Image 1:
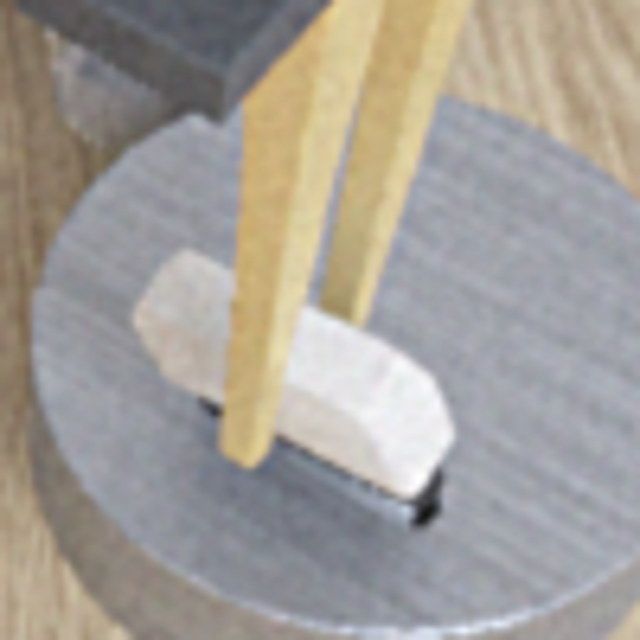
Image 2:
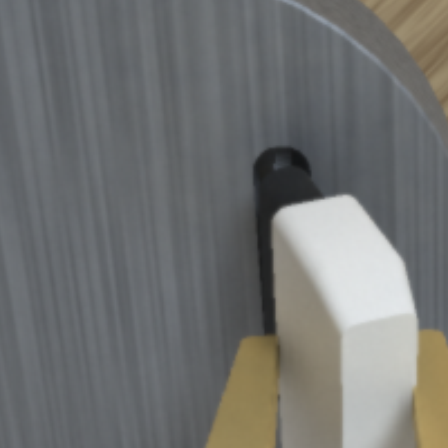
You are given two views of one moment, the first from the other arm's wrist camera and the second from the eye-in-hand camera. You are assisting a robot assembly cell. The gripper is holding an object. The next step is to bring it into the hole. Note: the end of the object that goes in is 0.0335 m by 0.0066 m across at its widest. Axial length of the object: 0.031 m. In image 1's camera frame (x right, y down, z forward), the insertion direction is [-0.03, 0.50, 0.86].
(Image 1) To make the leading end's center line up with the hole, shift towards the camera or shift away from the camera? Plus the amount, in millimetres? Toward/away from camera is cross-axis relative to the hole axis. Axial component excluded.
0 mm
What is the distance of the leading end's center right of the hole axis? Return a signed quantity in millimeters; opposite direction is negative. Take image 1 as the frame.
0
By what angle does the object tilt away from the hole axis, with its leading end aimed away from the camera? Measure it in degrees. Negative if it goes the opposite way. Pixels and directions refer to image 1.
15.5
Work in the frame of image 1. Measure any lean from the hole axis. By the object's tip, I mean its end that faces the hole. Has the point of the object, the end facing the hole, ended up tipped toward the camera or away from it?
Away from it
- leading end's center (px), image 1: (322, 434)
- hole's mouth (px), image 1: (319, 449)
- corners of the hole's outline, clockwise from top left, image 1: (221, 364), (451, 498), (421, 538), (189, 401)
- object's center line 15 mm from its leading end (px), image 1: (297, 385)
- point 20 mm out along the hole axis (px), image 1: (339, 350)
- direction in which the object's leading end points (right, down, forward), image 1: [0.29, 0.30, 0.91]
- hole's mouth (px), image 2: (287, 273)
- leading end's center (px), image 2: (287, 284)
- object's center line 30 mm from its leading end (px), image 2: (377, 426)
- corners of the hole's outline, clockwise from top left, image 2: (251, 148), (309, 146), (321, 387), (268, 389)
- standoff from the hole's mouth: 3 mm
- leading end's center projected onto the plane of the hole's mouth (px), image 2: (288, 273)
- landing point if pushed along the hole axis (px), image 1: (319, 449)
